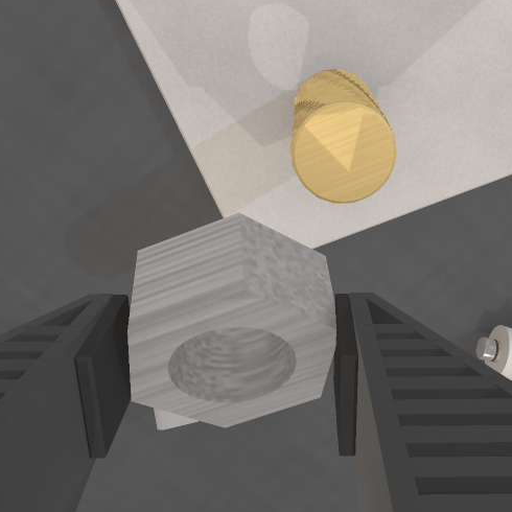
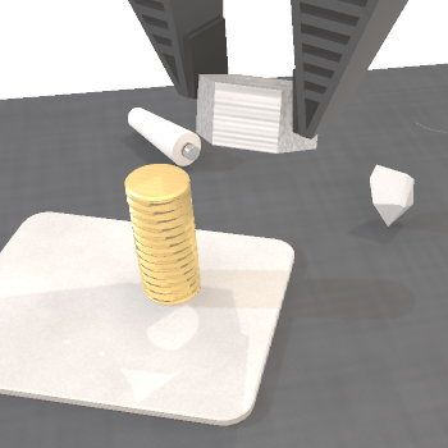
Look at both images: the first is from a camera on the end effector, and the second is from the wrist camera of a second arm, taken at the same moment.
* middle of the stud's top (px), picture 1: (344, 154)
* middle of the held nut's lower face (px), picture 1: (230, 288)
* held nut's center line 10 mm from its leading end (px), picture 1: (232, 332)
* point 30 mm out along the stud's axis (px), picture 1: (358, 214)
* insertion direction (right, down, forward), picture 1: [-0.02, -0.37, 0.93]
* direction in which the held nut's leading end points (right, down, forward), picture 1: [-0.13, -0.66, 0.74]
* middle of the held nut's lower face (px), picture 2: (255, 140)
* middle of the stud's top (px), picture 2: (157, 179)
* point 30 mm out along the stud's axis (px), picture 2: (143, 85)
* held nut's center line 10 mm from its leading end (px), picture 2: (258, 106)
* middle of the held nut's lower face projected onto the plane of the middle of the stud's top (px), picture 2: (256, 167)
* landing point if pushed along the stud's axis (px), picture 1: (235, 266)
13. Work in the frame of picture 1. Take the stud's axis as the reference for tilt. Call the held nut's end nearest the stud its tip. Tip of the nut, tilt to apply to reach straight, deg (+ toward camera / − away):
-19.6°
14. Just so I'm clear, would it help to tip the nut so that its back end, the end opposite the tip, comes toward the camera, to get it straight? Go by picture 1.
Yes
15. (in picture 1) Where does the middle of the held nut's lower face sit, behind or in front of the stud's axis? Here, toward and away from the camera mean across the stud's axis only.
behind
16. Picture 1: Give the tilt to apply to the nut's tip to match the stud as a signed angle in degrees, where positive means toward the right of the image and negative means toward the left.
+7.9°
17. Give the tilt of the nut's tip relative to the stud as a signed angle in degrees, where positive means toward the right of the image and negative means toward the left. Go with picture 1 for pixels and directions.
-7.9°
